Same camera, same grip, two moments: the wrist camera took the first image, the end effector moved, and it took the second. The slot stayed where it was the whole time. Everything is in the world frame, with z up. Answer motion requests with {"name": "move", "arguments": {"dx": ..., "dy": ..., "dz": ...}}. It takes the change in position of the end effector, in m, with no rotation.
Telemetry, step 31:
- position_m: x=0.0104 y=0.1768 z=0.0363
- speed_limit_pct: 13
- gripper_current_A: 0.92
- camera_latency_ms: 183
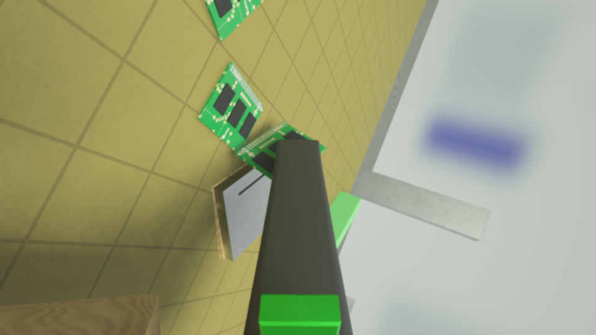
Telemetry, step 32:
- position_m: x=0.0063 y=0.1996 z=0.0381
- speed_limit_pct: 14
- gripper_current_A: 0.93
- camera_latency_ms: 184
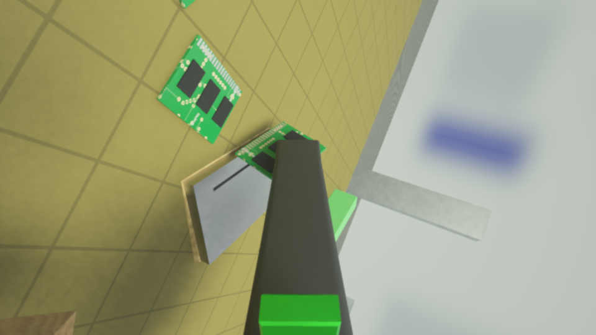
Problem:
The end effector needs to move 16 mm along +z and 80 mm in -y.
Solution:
{"name": "move", "arguments": {"dx": 0.0000, "dy": -0.0800, "dz": 0.0160}}
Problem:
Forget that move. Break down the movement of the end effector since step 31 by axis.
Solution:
x=-0.0041 y=0.0228 z=0.0018
